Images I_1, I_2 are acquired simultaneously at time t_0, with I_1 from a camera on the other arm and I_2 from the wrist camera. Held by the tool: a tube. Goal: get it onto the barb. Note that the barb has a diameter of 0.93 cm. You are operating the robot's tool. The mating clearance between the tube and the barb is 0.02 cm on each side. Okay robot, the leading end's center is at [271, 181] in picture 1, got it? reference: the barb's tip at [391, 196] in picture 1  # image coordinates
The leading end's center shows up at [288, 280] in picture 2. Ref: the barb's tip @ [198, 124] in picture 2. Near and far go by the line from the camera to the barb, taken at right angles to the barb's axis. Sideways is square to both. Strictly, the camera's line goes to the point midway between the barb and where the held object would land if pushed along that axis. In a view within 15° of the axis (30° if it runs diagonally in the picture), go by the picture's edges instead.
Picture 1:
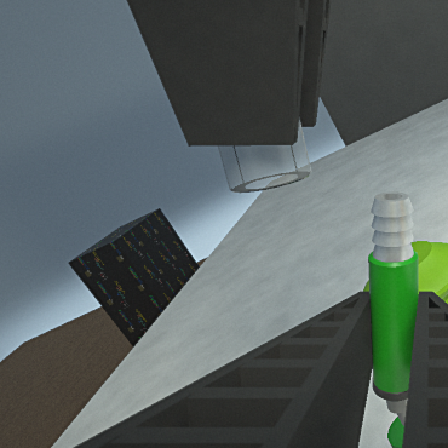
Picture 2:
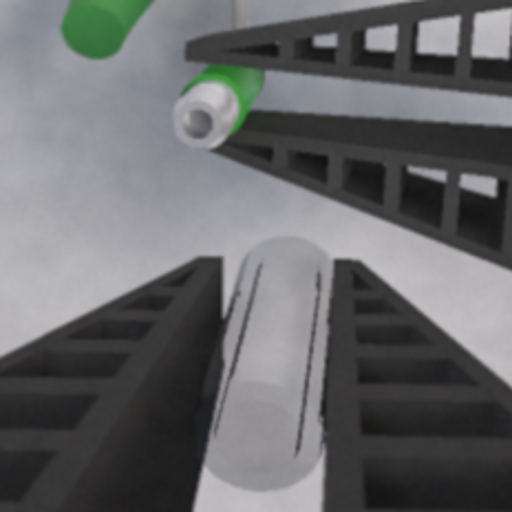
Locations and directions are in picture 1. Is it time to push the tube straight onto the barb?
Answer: No. Tilt the tube's back end 9° to the right and 4° toward the viewer, pivoting on its leading end. Shift the tube 23 mm to the right and 11 mm away from the viewer. Then push it straight on.
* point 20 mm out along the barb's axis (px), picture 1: [389, 103]
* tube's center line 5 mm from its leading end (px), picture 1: [265, 154]
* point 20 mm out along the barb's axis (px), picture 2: [172, 156]
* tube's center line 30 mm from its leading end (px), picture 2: [261, 419]
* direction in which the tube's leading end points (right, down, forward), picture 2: [0.05, -0.29, 0.95]
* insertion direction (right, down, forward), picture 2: [0.01, -0.14, 0.99]
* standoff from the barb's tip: 8 mm
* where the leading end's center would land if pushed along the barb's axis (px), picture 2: [291, 261]
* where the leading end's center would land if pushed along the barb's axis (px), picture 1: [275, 220]
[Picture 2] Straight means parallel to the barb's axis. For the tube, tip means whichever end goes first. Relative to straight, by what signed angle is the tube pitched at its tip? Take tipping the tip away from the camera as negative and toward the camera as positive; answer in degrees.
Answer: +9°
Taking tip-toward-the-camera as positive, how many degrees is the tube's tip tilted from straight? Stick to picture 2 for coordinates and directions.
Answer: 9 degrees
